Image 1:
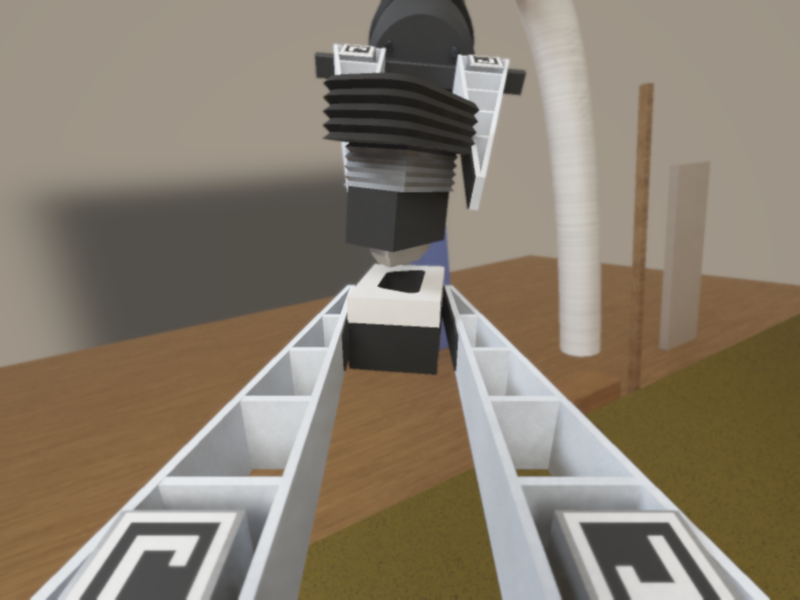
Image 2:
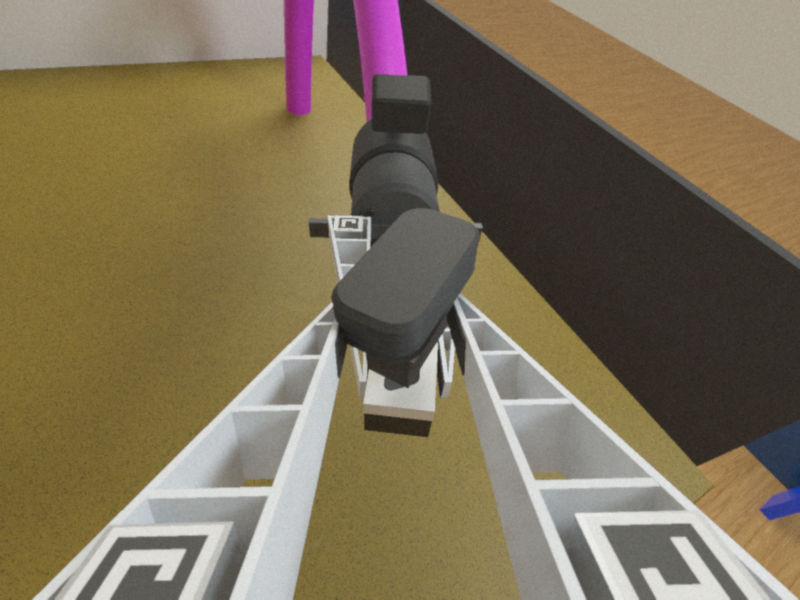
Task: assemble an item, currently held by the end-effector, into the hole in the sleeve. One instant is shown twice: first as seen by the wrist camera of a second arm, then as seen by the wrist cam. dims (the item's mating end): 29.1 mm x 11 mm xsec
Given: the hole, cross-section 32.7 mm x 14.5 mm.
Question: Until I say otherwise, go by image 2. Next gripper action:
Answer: Swing the item's back end 4° right, pivoting on its tip. Roll it 24° counterclockwise, as seen from its back end. Move the item 2.3 mm left and 2.1 mm farther from the camera. Then guide it straight in.
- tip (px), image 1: [396, 261]
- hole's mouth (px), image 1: [402, 279]
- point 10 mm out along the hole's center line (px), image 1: [402, 251]
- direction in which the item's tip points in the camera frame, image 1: [-0.08, 0.95, 0.30]
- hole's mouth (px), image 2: [404, 358]
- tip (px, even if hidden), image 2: [410, 355]
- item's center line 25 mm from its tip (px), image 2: [410, 316]
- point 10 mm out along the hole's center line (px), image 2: [405, 344]
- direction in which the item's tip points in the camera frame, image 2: [0.01, 0.67, 0.74]
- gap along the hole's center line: 6.0 mm
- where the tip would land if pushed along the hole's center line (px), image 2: [409, 363]
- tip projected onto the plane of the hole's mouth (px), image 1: [396, 278]

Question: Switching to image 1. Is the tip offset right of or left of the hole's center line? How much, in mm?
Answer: 2.0 mm left

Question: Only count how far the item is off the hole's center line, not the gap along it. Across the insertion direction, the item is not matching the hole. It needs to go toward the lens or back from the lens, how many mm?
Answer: Toward the lens, 2.4 mm.
